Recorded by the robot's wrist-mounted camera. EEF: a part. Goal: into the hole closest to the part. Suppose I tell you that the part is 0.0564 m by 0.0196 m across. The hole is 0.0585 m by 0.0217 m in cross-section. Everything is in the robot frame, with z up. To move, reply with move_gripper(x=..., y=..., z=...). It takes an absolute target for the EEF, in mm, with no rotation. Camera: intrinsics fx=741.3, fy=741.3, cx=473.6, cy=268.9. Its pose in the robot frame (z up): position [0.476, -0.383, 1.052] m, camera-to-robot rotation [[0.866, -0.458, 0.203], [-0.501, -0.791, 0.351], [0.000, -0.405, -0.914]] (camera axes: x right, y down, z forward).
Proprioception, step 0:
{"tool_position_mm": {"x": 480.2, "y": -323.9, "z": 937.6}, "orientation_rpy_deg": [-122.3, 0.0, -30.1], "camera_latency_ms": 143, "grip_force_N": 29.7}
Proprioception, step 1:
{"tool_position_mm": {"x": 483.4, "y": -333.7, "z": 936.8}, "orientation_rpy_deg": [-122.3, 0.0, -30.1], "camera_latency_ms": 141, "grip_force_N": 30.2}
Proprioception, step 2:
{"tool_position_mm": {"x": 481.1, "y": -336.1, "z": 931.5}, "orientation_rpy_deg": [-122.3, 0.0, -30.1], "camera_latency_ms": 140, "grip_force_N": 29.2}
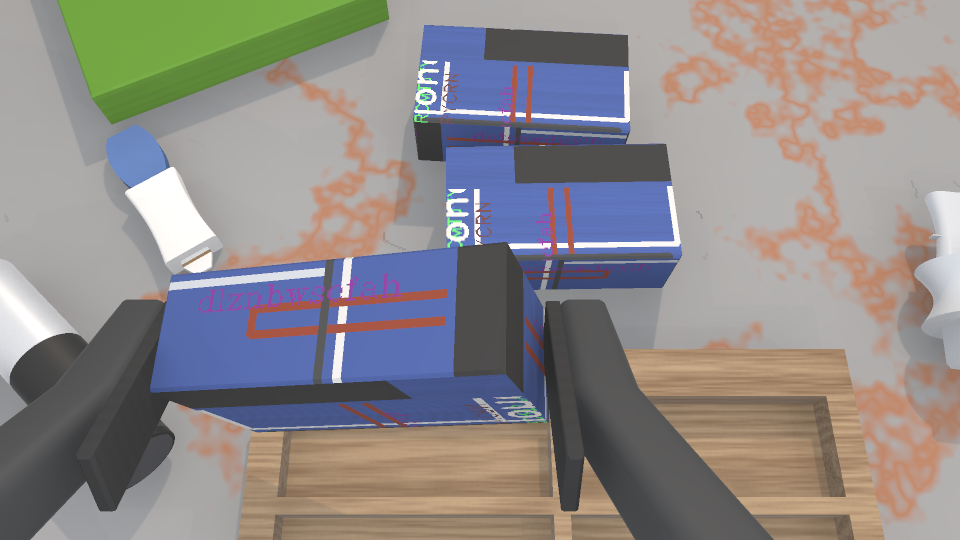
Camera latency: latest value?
140 ms
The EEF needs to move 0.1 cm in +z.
move_gripper(x=481.1, y=-336.1, z=932.5)
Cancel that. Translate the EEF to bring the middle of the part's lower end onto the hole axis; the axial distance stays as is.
move_gripper(x=478.6, y=-343.3, z=931.5)
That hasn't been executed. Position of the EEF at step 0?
{"x": 480.2, "y": -323.9, "z": 937.6}
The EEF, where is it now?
{"x": 481.1, "y": -336.1, "z": 931.5}
